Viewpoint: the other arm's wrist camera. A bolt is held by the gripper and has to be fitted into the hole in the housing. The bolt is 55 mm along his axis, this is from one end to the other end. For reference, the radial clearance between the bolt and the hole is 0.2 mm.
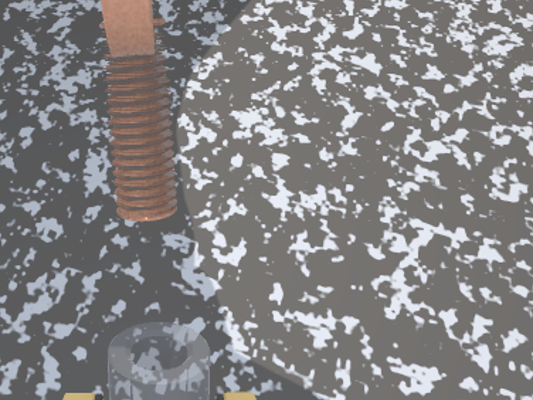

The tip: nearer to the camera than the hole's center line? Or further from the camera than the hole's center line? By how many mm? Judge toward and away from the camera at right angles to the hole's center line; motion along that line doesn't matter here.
nearer, 1 mm
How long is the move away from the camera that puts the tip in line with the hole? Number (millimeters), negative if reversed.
1
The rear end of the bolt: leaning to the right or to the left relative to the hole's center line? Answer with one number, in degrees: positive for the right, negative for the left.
-3
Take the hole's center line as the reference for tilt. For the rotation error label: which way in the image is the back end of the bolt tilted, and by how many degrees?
Left, 3°
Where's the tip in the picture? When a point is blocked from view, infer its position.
(147, 211)
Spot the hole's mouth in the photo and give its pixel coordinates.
(158, 348)
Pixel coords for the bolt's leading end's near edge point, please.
(147, 222)
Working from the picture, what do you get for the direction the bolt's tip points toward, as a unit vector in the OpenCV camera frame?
[0.07, 0.95, 0.29]
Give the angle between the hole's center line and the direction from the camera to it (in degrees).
55°
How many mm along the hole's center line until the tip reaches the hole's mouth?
27 mm
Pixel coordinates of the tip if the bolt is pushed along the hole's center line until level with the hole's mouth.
(149, 353)
